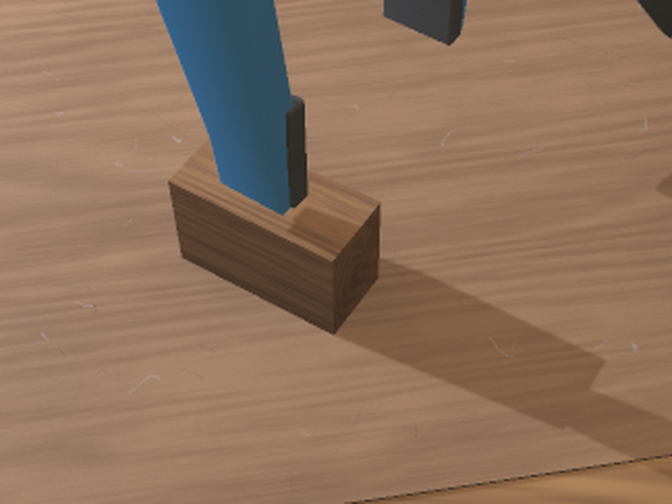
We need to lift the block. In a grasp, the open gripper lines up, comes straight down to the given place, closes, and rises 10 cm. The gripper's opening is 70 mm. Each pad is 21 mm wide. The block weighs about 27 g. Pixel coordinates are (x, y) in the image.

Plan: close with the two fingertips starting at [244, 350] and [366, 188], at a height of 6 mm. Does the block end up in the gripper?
Yes.
